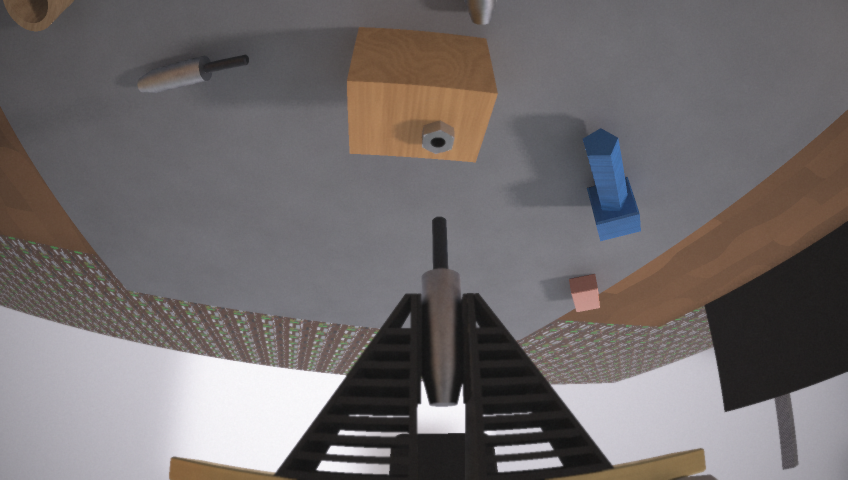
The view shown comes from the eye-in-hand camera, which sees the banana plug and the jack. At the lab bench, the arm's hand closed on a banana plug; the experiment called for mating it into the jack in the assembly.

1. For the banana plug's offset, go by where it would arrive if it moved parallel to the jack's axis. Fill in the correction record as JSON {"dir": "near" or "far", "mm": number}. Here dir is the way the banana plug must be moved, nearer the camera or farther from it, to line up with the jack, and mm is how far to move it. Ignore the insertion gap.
{"dir": "near", "mm": 2.5}
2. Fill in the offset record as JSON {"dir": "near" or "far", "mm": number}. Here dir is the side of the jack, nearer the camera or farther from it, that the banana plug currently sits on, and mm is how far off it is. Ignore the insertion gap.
{"dir": "far", "mm": 2.5}
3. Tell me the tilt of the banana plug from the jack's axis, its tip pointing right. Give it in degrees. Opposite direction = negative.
0
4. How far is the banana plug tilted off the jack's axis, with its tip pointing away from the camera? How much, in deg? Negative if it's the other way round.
+2
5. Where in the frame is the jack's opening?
(438, 142)
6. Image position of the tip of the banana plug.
(439, 219)
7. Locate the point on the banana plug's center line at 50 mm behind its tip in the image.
(443, 403)
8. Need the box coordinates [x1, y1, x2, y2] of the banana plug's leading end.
[434, 216, 444, 222]
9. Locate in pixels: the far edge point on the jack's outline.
(438, 147)
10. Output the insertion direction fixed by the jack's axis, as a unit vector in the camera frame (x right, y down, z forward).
[0.00, -0.88, 0.48]
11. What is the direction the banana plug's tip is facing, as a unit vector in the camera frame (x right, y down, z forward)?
[0.00, -0.86, 0.51]
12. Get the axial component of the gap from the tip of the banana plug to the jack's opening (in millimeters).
26.8 mm
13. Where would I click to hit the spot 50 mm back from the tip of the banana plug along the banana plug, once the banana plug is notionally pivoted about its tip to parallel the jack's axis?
(442, 404)
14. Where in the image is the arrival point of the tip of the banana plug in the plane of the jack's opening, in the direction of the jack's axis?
(437, 147)
